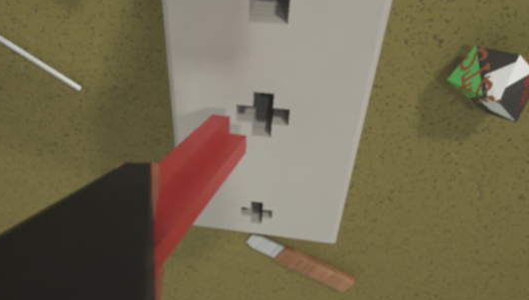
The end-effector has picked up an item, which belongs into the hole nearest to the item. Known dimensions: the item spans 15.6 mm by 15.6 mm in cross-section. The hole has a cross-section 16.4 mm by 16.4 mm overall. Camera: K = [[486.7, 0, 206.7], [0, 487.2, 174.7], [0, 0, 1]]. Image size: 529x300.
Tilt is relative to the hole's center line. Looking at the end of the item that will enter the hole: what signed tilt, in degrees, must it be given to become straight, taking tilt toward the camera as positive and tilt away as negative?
14°

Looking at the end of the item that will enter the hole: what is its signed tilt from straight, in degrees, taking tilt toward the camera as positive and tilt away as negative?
-14°

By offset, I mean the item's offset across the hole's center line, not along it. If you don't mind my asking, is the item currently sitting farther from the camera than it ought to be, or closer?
farther

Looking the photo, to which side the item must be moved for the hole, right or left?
Right

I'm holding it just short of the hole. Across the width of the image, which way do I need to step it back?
To the right.

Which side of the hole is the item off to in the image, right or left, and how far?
Left, 10.3 mm

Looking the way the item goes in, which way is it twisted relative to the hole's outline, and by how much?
Counterclockwise, 3°

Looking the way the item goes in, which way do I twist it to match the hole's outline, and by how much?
Clockwise, 3°

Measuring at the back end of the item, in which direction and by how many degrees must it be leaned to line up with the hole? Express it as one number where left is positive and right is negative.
-12°

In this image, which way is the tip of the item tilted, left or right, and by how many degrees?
Right, 12 degrees
